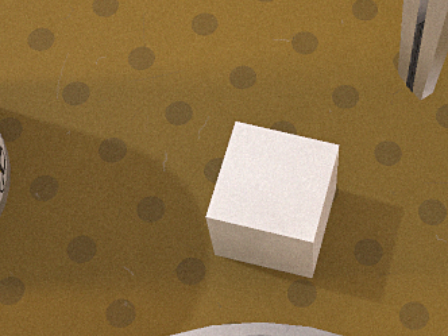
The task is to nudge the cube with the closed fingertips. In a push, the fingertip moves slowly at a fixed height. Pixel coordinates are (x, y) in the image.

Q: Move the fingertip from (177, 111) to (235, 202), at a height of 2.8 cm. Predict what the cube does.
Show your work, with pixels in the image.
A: In the image, it goes mostly down.
The center of mass is at (275, 201). Projected to the push's height, it's at (273, 186).
The push's line passes left of the center of mass.
Pushing down, left of the center of mass, turns it counterclockwise.
Answer: It slides, and turns counterclockwise by about 30° (seen from above).
